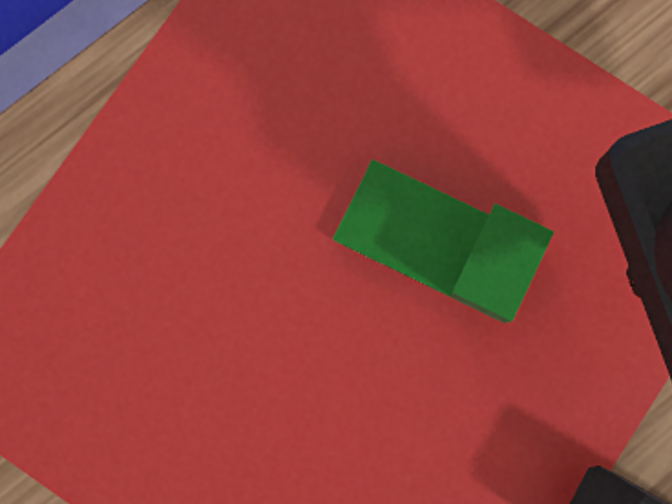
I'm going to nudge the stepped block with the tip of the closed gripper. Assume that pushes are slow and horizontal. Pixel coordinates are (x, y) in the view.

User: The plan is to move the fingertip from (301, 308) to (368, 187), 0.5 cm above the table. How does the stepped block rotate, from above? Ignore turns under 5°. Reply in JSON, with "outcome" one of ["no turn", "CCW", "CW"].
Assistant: {"outcome": "CW"}
